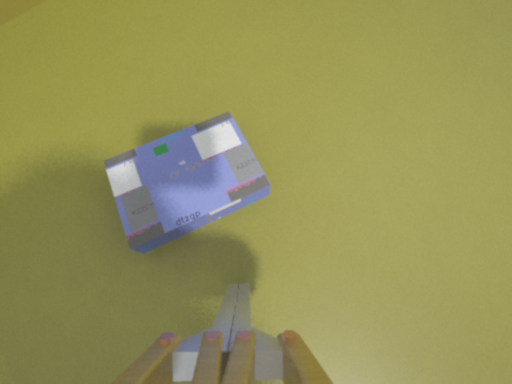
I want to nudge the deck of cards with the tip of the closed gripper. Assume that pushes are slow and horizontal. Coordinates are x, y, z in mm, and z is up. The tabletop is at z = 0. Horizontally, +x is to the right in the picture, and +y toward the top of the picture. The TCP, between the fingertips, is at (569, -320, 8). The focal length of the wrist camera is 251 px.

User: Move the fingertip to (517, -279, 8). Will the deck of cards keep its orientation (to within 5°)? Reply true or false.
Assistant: false
